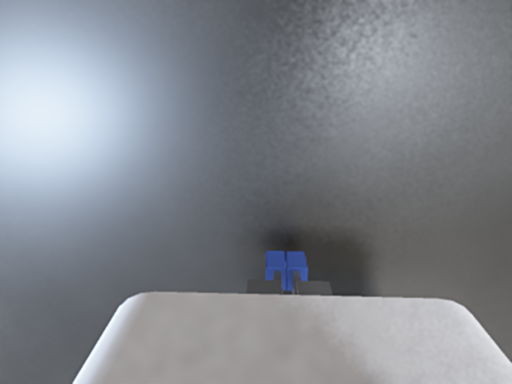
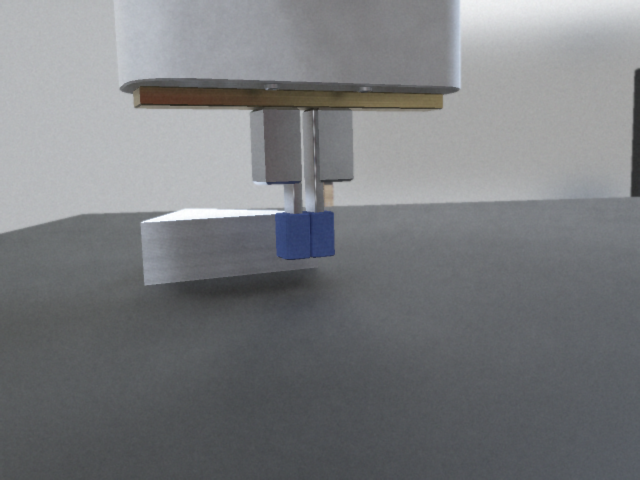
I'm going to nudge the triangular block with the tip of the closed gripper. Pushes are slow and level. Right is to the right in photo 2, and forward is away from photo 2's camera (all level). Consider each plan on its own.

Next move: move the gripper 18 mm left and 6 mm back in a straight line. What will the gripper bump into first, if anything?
Nothing

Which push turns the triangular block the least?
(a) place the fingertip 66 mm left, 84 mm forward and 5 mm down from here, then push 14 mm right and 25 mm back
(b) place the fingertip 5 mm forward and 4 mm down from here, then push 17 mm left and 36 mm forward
(a)

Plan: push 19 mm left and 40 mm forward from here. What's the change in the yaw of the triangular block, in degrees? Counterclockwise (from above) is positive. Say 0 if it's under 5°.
27

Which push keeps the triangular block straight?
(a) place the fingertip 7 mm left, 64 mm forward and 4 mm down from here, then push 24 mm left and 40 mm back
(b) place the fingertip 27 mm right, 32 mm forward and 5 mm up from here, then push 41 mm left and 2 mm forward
(b)

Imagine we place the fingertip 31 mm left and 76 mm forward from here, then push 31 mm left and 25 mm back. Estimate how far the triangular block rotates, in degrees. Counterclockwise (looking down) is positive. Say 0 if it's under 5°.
37

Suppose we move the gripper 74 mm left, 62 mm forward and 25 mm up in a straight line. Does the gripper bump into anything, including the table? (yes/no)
yes

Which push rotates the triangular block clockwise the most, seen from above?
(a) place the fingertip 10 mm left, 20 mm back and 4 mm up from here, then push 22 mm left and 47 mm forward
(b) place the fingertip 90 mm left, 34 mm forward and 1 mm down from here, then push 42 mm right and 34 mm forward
(b)

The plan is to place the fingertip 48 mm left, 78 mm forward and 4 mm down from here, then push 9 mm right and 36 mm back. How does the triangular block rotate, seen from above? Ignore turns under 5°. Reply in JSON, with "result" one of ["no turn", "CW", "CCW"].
{"result": "CCW"}

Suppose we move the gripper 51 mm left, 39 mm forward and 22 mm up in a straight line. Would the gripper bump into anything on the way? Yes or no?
Yes

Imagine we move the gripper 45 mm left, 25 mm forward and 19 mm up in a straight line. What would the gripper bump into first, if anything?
The triangular block
